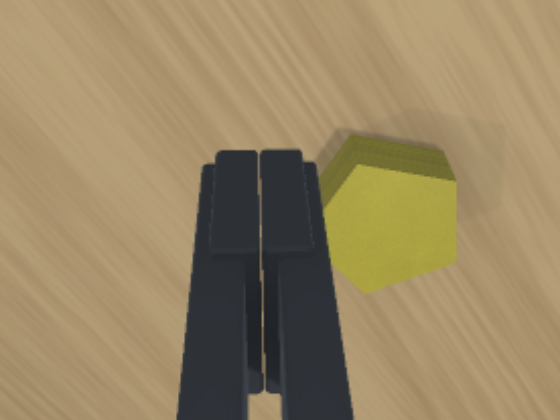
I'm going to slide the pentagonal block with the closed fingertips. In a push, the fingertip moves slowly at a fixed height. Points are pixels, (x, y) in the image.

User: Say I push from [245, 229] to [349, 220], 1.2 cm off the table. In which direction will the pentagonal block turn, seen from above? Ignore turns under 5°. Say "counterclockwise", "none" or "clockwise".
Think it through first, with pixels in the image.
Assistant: In the image, it goes mostly right.
The center of mass is at [383, 212]. Projected to the push's height, it's at [384, 218].
The push's line passes through the center of mass.
Pushing right, through the center of mass, slides it with almost no turn.
Answer: none
